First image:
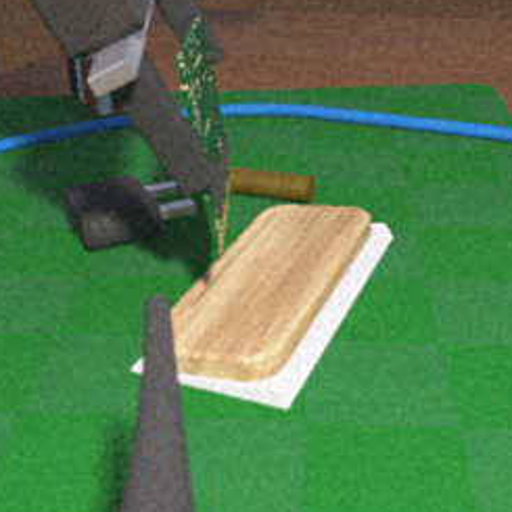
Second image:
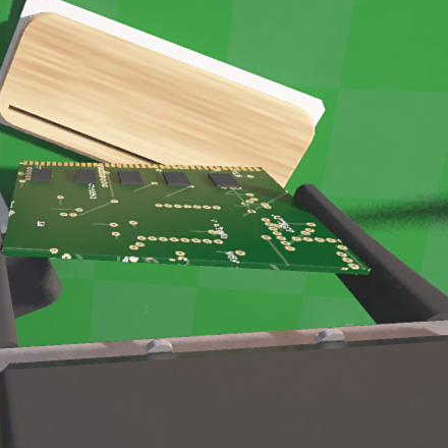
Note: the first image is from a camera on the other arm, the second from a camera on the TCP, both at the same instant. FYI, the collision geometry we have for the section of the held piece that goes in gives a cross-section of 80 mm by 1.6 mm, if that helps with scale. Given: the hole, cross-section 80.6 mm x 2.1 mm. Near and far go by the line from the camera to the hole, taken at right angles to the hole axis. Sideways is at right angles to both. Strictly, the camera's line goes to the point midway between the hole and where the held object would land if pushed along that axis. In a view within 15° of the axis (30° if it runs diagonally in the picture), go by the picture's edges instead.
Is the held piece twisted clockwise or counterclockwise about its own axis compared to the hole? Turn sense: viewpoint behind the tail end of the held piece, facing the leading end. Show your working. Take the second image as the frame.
Across its leading end, its midline runs from (25, 163) to (254, 169)
Matched to the hole, that would run from (33, 125) to (240, 206)
So it's rolled about 21° counterclockwise
Answer: counterclockwise
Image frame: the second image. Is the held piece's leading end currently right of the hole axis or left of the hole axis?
right
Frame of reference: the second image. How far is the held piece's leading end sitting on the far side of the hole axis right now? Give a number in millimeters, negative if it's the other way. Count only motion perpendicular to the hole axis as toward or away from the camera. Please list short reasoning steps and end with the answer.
The second image: leading end at (136, 166), hole at (106, 145)
The first image: leading end at (225, 213), hole at (239, 253)
Let g be the gap along the axis, d the offset away from the second image's camera, and s the offset to the right in the second image
s ≈ 6.0 mm
In the second image it looks 10.5 mm out along the axis: 0.29 g + 0.96 d - 0.05 s = 10.5
In the first image it looks 14.5 mm out along the axis: 0.91 g - 0.16 d - 0.39 s = 14.5
Solving: g = 19.5 mm, d = 5.4 mm
Answer: 5.4
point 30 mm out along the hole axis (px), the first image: (227, 177)
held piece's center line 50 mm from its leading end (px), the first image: (198, 75)
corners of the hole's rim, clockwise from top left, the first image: (275, 210), (279, 210), (196, 304), (190, 303)
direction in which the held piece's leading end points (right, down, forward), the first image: [0.20, 0.92, 0.34]
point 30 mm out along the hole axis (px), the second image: (117, 169)
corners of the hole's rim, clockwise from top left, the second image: (12, 105), (204, 179), (201, 184), (10, 110)
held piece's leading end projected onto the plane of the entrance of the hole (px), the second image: (127, 150)
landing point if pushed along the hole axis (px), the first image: (233, 262)
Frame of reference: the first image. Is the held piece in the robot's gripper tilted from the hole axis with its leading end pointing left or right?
right
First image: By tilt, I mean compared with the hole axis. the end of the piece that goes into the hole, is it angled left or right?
right
